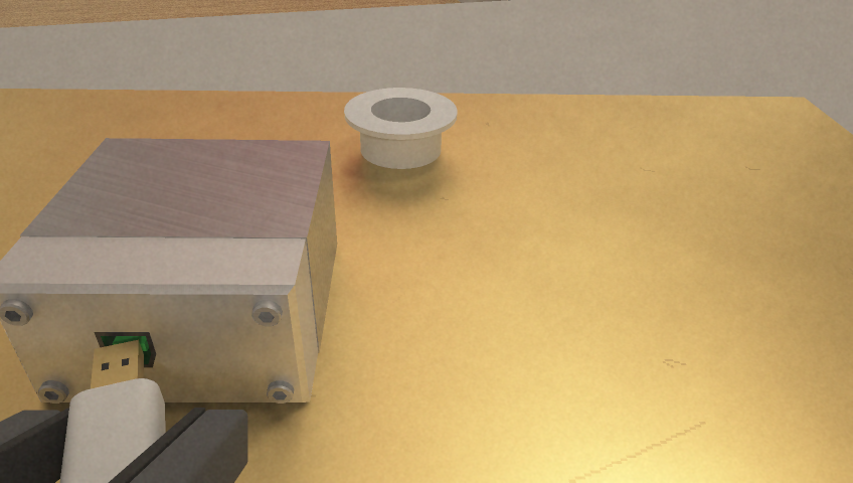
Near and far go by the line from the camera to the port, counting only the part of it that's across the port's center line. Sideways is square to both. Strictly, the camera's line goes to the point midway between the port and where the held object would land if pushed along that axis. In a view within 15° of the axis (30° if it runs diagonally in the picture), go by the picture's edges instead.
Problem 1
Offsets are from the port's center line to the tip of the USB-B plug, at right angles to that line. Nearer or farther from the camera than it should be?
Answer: farther
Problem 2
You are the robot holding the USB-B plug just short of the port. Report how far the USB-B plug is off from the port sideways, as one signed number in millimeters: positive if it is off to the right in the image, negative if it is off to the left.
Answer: -1 mm
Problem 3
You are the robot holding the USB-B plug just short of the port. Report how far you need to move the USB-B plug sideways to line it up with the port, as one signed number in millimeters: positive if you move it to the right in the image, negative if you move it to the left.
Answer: +1 mm
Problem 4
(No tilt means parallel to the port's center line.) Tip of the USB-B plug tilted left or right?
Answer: Left
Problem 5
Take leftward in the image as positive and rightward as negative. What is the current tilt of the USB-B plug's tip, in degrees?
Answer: 16°
